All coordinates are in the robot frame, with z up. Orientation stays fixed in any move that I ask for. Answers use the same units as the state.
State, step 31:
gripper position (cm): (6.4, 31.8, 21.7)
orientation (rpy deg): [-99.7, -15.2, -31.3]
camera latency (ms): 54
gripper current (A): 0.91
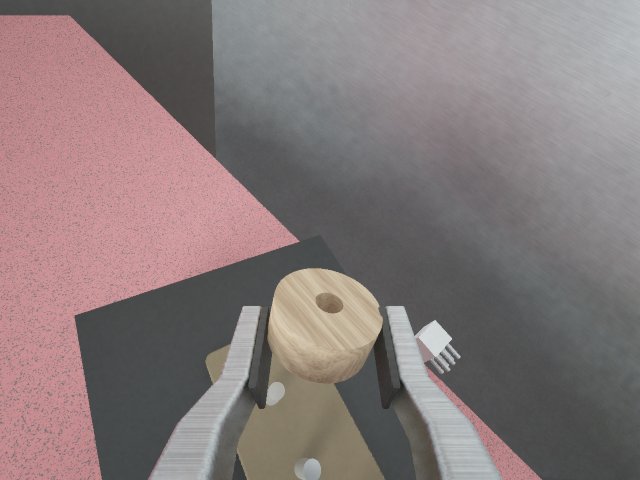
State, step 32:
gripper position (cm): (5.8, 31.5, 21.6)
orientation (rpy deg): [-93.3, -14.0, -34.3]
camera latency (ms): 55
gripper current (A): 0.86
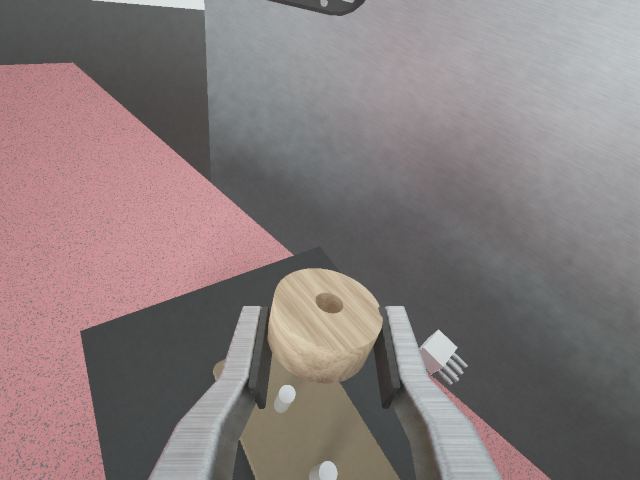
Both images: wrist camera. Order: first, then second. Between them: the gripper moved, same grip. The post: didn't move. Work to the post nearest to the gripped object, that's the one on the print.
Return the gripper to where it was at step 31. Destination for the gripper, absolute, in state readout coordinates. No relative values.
(6.4, 31.8, 21.7)

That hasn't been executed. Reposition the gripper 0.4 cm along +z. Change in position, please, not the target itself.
(0.0, 0.0, 0.4)
